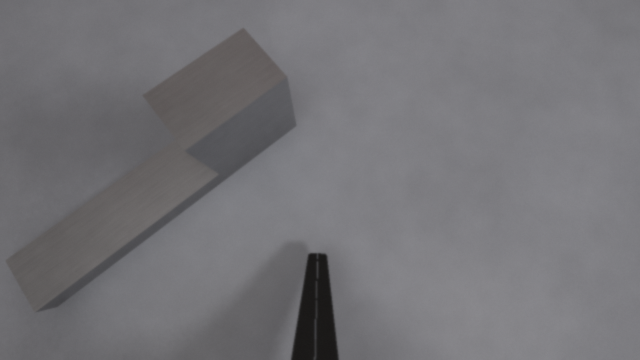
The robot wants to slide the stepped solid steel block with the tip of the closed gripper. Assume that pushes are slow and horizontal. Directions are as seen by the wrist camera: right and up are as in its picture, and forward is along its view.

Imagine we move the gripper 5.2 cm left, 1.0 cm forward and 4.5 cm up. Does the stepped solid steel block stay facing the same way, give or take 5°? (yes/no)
yes
